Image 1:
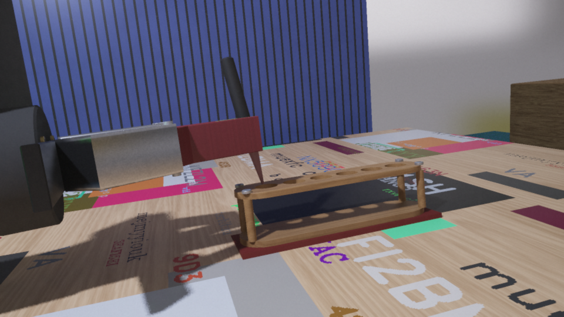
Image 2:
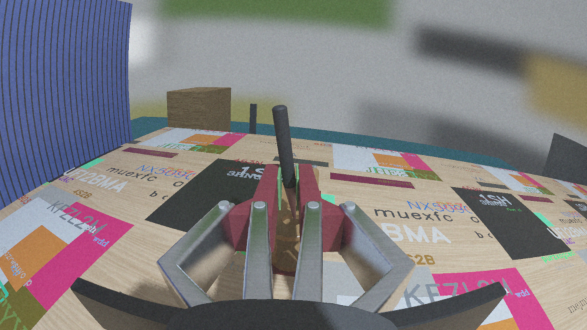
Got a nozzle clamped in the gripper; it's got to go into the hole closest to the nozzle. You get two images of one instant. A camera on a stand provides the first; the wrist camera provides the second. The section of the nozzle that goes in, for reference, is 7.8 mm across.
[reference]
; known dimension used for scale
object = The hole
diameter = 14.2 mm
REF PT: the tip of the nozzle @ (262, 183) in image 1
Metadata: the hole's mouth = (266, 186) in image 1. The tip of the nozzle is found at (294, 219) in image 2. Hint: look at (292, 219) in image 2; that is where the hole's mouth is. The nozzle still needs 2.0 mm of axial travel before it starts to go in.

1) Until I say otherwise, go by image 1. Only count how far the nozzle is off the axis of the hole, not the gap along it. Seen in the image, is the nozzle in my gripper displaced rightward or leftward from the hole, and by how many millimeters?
Leftward, 2 mm

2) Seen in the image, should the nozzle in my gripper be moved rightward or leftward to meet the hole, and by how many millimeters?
Rightward, 2 mm

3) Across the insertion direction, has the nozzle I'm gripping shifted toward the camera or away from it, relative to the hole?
It has shifted toward the camera.

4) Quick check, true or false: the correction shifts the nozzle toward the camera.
False

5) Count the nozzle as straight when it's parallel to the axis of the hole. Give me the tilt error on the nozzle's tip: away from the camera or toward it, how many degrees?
Toward the camera, 3.0°

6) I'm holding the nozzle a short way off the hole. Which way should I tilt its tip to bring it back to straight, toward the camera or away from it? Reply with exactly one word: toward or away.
away
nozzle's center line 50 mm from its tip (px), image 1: (239, 103)
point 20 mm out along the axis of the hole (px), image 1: (262, 153)
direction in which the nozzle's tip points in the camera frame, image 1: [0.28, 0.96, 0.06]
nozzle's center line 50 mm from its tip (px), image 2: (285, 153)
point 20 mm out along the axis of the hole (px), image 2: (292, 194)
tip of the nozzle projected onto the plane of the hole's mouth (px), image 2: (294, 221)
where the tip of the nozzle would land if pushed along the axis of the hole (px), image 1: (263, 187)
